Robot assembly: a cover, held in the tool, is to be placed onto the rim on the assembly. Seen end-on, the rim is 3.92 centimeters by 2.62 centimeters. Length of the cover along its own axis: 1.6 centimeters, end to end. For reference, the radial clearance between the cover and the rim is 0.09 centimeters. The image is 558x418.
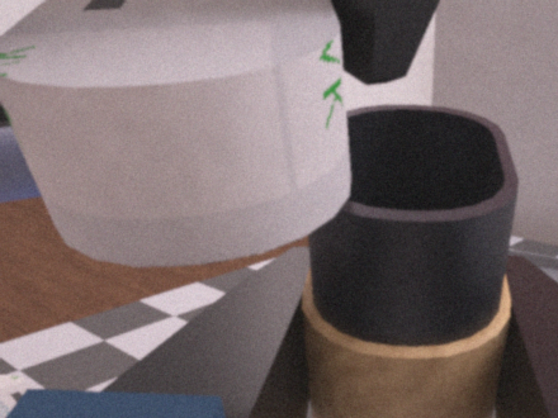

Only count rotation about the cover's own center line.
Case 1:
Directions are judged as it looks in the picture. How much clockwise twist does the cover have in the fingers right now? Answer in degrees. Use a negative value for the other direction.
17
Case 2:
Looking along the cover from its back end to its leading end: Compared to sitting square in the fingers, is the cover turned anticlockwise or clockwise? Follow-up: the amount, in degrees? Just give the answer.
clockwise, 17°
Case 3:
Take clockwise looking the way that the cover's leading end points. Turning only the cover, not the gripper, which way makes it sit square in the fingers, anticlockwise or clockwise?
anticlockwise
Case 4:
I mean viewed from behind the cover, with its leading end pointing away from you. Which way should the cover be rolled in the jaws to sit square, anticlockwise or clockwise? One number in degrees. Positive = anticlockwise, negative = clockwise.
17
